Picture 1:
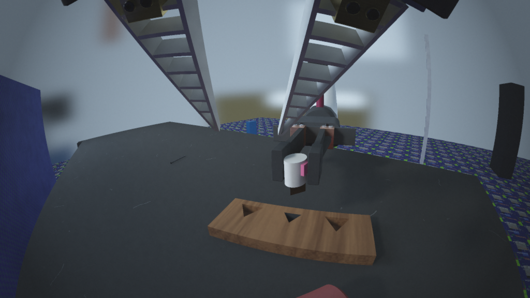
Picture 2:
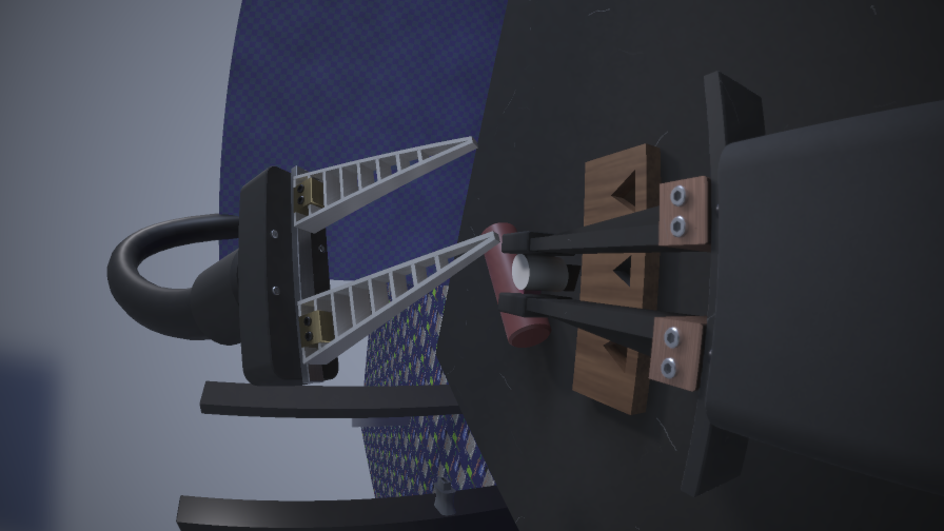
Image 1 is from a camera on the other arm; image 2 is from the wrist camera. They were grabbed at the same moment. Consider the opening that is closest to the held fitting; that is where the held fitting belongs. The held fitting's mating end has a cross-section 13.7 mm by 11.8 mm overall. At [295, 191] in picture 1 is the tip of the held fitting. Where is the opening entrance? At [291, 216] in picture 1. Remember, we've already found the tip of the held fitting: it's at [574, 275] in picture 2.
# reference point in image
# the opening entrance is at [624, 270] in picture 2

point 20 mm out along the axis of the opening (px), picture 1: [292, 197]
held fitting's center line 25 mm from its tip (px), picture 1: [295, 163]
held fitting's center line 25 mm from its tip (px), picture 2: [528, 272]
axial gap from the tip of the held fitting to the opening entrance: 29 mm
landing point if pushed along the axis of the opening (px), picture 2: [618, 278]
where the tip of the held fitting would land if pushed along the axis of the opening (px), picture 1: [294, 219]

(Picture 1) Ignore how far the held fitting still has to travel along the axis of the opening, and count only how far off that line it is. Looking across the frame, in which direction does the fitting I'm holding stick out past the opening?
To the right.

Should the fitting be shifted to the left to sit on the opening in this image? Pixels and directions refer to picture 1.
Yes

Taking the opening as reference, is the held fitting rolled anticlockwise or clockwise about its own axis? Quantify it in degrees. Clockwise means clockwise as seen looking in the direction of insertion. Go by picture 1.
clockwise, 21°

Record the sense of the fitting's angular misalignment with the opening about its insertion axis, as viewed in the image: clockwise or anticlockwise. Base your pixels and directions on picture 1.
clockwise

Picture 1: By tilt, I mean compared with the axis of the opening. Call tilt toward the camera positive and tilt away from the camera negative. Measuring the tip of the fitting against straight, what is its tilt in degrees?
-4°

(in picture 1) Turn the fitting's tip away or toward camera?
toward

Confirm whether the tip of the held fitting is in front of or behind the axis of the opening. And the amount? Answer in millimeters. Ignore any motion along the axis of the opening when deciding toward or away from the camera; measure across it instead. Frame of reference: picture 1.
in front, 5 mm

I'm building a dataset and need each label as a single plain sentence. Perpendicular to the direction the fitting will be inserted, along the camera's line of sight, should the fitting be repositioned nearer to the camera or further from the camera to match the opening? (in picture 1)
It should be repositioned further from the camera.
